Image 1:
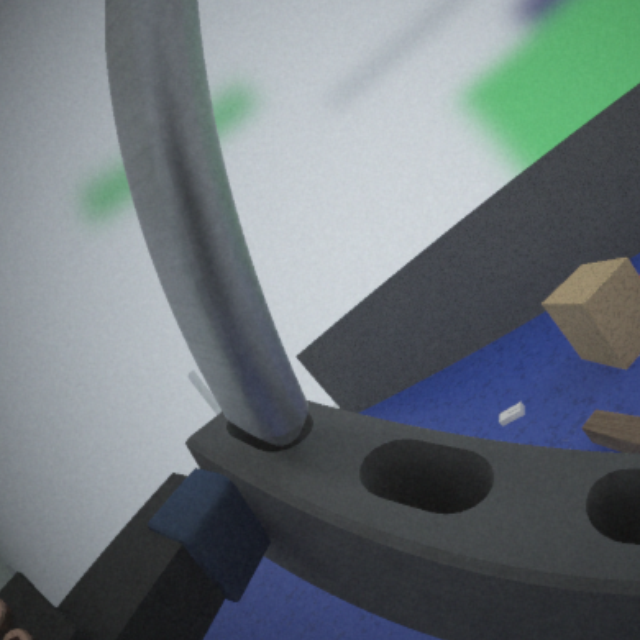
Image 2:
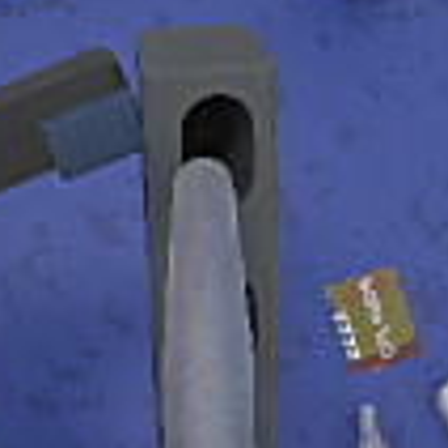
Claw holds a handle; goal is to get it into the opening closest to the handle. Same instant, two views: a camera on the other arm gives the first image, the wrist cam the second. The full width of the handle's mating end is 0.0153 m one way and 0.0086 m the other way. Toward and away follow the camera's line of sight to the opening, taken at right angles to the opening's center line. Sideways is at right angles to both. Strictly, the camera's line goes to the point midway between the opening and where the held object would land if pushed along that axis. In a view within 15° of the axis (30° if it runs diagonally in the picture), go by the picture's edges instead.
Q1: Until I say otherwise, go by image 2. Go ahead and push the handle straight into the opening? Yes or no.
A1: No. Tilt the handle's rear end 4° right, pivoting on its leading end. Shift the handle 4 mm right and 5 mm to the near side. Then push it straight in.
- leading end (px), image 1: (275, 429)
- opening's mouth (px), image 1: (267, 423)
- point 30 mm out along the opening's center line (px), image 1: (206, 246)
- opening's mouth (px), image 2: (218, 152)
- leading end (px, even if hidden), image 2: (203, 199)
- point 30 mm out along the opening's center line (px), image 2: (245, 224)
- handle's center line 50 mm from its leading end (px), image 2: (208, 364)
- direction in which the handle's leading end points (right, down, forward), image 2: [0.11, -0.29, 0.95]
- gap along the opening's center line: 3 mm
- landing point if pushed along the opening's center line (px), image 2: (201, 192)
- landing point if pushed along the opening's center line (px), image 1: (282, 444)
